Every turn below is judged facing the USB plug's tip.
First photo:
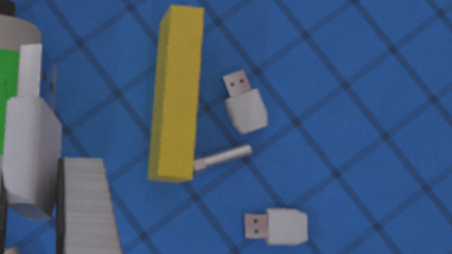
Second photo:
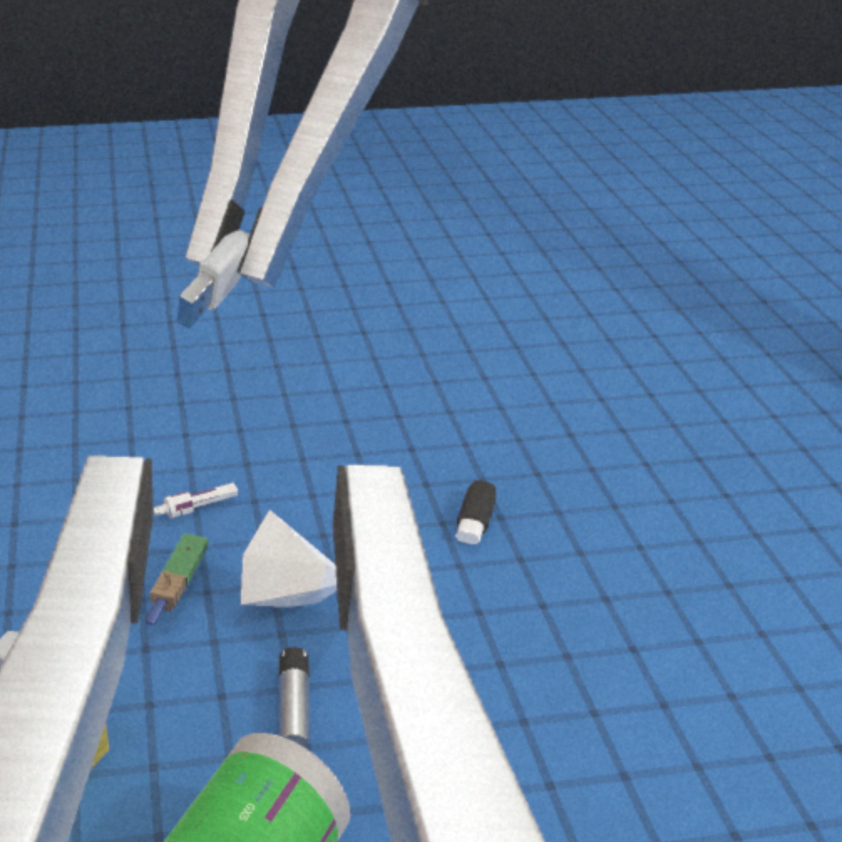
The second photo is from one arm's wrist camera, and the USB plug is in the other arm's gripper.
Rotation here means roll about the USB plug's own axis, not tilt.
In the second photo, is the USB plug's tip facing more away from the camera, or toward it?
toward
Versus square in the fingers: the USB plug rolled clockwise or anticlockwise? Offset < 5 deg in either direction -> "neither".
clockwise
